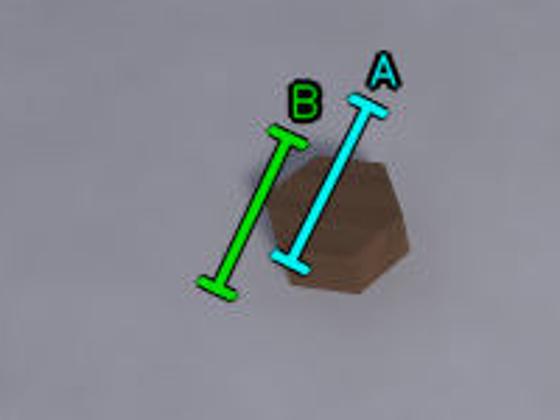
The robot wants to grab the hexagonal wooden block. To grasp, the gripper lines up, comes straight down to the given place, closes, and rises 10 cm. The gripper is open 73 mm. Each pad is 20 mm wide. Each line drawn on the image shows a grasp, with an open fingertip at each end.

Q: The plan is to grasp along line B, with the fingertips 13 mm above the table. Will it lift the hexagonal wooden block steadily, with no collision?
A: No
